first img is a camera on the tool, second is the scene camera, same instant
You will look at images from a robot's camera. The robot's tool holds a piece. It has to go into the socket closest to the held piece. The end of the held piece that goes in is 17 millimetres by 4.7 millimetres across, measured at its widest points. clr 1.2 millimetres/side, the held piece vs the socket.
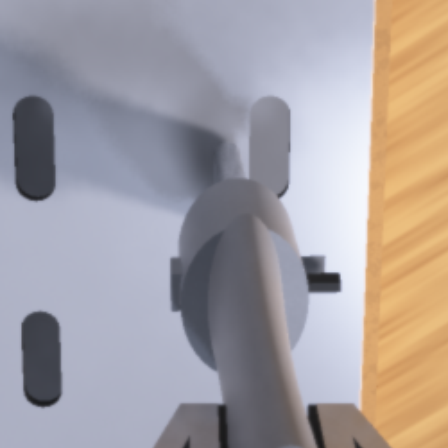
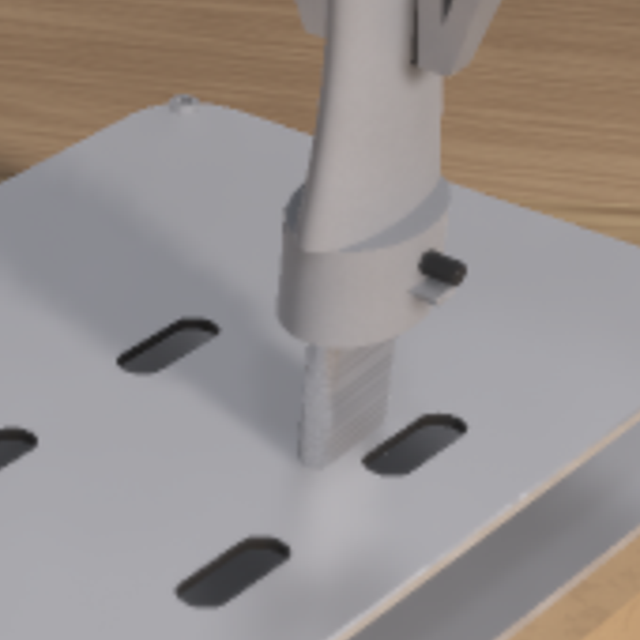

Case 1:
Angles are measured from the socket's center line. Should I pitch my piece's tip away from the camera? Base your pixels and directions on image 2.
No.

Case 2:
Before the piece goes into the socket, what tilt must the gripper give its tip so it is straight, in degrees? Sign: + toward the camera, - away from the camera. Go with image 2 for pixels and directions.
+5°

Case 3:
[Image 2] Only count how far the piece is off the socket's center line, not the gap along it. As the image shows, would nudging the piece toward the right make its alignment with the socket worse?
No

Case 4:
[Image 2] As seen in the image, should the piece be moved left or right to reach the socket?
Right

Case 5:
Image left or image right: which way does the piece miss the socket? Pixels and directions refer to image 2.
Image left
